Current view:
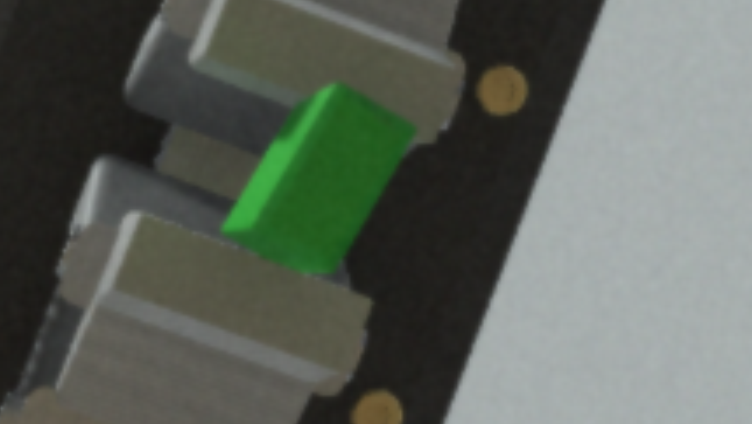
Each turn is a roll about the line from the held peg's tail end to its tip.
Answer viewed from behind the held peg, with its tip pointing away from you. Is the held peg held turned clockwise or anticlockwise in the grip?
anticlockwise

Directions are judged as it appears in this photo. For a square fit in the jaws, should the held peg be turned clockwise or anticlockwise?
anticlockwise

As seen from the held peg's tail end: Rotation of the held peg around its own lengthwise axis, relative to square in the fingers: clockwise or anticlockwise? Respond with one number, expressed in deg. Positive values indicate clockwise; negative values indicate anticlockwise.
-9
